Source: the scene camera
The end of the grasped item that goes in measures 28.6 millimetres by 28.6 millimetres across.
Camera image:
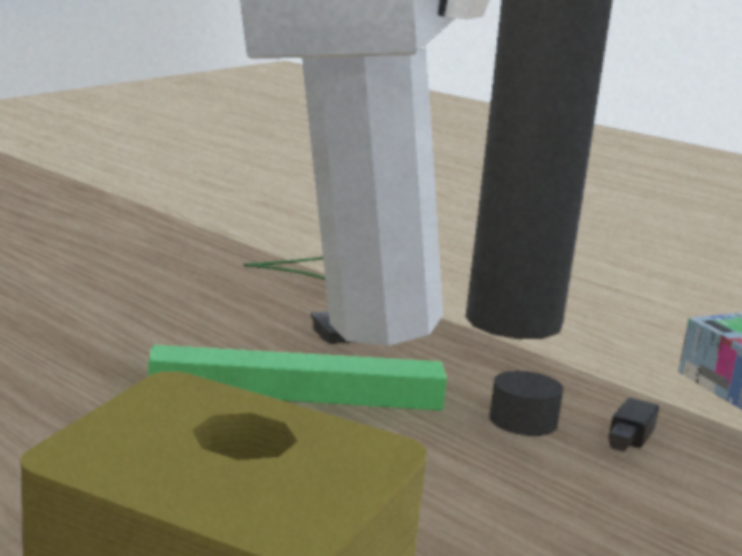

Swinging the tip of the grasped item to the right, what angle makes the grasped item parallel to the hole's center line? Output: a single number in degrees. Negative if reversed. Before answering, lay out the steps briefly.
Tip at [386, 319]
50 mm back along its center line: [371, 151]
If it were straight, that would be at [403, 145]
The difference has a component of 32.0 px to the left
At about 3.87 px/mm, that's 32.0 / 3.87 = 8.3 mm
Its top leans asin(8.3 / 50) = 10° that way, so its tip points to the right
Answer: -10

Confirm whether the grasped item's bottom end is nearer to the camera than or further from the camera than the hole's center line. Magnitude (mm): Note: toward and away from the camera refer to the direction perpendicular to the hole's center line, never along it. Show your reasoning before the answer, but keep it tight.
Tip at [386, 319], hole at [244, 435]
Gap along the axis ≈ 46.5 mm
Pushed straight in, it lands at [371, 465]
Its miss has a component of 18.5 px nearer to the camera
Scale that way ≈ 1.54 px/mm
Offset = 18.5 / 1.54 = 12.0 mm
Answer: nearer, 12.0 mm

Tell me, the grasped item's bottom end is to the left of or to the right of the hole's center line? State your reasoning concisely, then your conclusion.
Tip at [386, 319], hole at [244, 435]
Gap along the axis ≈ 46.5 mm
Pushed straight in, it lands at [371, 465]
Its miss has a component of 128.9 px to the right
Scale that way ≈ 3.36 px/mm
Offset = 128.9 / 3.36 = 38.4 mm
Answer: right

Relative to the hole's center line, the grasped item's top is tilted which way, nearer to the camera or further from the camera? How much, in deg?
nearer, 6 degrees

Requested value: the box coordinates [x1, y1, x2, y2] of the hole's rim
[193, 412, 295, 459]

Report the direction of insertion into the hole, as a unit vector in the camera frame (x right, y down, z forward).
[-0.01, 0.93, 0.37]

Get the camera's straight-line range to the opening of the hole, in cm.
38.0 cm

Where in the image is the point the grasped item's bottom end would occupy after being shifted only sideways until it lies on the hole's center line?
[252, 294]
